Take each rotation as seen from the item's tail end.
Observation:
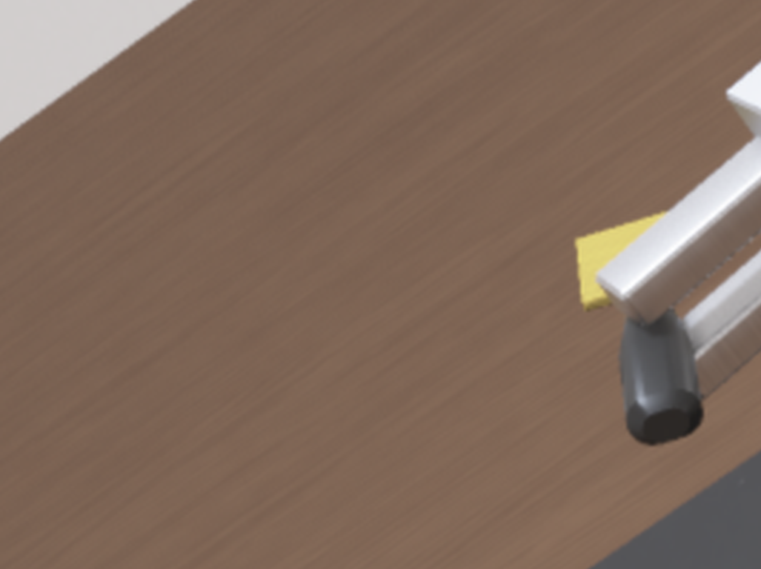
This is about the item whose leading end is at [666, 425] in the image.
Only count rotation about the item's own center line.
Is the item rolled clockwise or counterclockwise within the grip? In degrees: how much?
Counterclockwise, 17 deg
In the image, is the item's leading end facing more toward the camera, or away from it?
Toward
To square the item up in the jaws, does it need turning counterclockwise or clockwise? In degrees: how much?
Clockwise, 17 deg
